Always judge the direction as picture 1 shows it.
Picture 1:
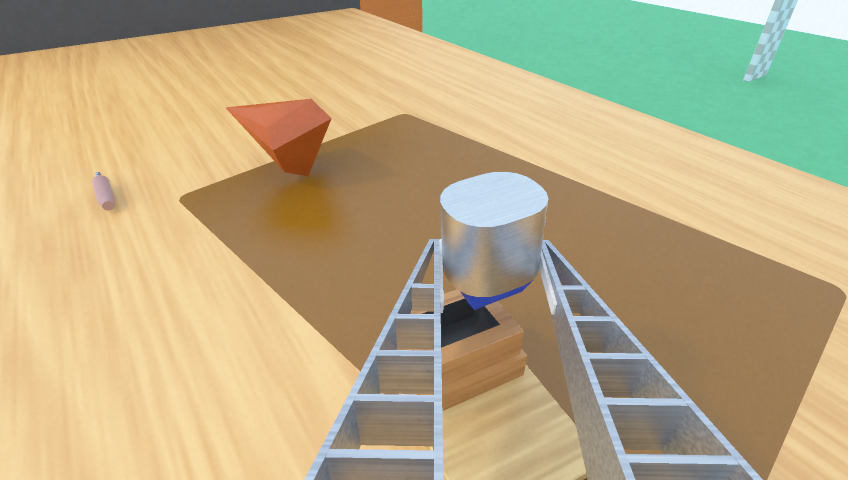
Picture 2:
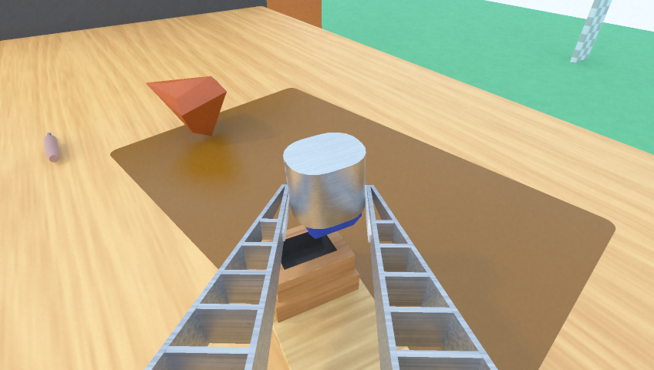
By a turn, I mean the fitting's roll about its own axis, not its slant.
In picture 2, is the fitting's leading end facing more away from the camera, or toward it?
Away
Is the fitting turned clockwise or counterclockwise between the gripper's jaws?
Counterclockwise
